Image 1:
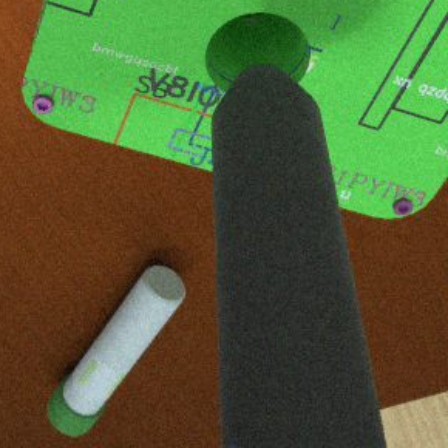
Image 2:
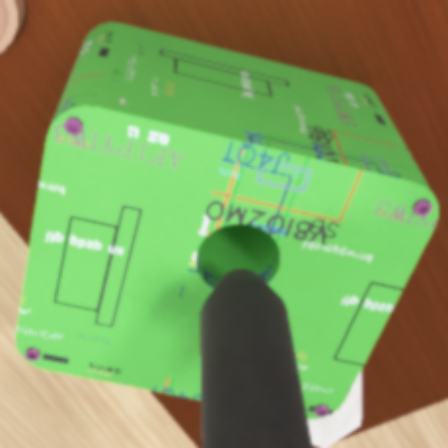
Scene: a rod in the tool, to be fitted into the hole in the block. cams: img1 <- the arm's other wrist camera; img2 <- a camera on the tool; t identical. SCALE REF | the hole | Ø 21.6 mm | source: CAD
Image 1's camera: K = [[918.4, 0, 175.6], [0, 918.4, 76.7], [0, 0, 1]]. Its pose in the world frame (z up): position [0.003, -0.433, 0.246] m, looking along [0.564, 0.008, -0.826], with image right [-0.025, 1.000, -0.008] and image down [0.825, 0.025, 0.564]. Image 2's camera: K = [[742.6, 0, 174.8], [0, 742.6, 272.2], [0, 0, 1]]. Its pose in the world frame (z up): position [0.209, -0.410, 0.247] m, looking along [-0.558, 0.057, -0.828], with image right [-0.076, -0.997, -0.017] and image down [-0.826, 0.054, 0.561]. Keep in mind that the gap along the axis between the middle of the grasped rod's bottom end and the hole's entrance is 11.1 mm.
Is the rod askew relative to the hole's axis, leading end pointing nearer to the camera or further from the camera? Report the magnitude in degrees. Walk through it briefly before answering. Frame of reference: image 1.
If it were straight, the rod would be seen about 35° from end-on
It's seen about 35° from end-on
Its back end leans 35 - 35 = 0°
So: 0°
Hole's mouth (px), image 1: (257, 58)
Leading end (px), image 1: (261, 86)
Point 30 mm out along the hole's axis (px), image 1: (268, 150)
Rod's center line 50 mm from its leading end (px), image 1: (283, 278)
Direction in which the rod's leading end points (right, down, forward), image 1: [0.01, -0.56, 0.83]
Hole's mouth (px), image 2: (238, 260)
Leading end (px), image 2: (240, 287)
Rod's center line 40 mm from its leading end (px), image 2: (252, 404)
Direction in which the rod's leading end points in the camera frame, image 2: [0.01, -0.56, 0.83]
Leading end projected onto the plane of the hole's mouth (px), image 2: (237, 262)
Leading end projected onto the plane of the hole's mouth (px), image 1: (258, 55)
